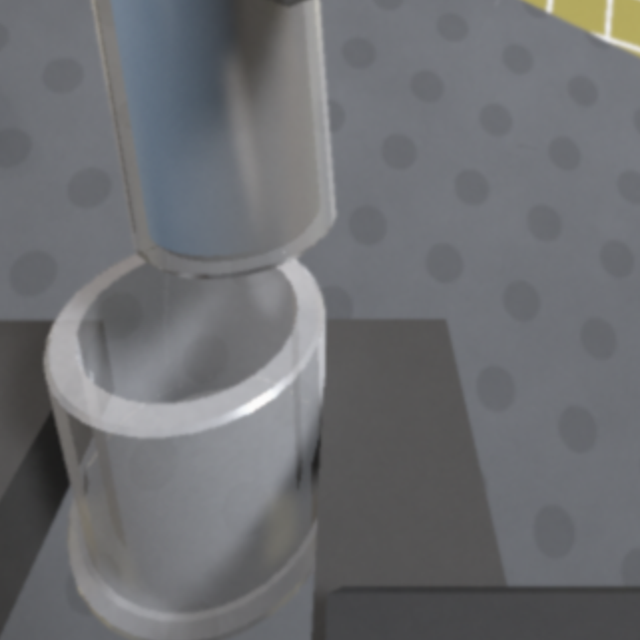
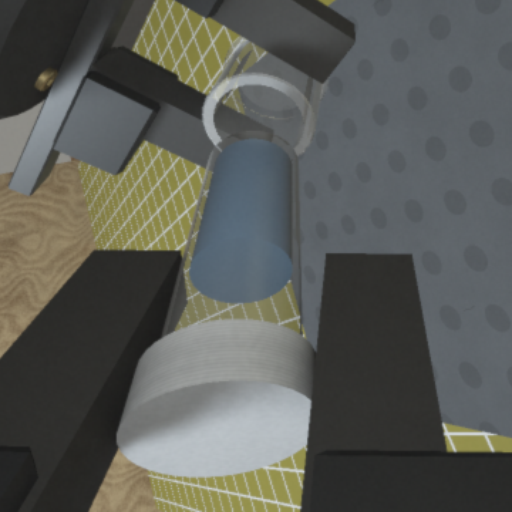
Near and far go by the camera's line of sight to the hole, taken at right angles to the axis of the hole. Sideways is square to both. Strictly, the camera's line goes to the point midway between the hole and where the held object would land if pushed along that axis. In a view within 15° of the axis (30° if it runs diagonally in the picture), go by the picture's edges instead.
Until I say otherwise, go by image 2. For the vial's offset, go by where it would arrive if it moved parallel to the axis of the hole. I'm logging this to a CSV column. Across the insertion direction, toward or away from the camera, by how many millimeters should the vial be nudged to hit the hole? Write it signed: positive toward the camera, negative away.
4.8
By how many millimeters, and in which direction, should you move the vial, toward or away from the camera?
4.8 mm toward the camera
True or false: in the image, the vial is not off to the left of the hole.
True
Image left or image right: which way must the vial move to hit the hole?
Image left
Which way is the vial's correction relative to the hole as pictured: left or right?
Left
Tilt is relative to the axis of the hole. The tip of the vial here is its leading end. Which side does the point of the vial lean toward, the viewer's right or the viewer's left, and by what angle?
The viewer's left, 8°
